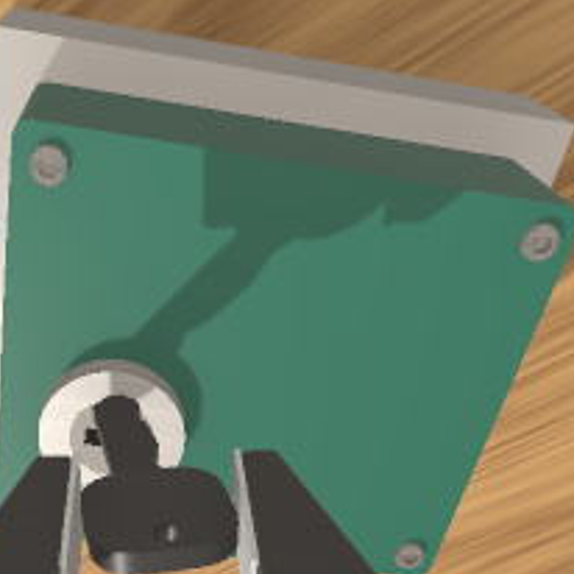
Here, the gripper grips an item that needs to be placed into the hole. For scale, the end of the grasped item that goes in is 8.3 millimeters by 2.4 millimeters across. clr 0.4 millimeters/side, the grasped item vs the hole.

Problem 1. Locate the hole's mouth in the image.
(111, 439)

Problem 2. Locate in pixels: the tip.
(115, 401)

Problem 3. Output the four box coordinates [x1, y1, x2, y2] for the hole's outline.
[83, 427, 139, 450]

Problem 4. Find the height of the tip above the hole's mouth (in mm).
0.4 mm

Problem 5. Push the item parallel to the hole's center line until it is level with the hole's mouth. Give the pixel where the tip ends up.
(115, 400)

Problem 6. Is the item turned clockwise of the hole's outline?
No.

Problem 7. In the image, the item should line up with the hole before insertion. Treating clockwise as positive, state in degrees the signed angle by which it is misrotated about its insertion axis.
-10°

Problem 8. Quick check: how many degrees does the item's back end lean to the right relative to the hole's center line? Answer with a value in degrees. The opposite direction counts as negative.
10

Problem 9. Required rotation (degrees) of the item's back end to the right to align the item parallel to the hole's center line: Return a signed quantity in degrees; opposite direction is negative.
-10

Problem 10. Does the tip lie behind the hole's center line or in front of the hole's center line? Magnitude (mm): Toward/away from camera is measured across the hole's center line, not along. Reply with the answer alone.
in front, 7.3 mm

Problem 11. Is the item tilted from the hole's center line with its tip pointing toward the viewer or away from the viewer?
away
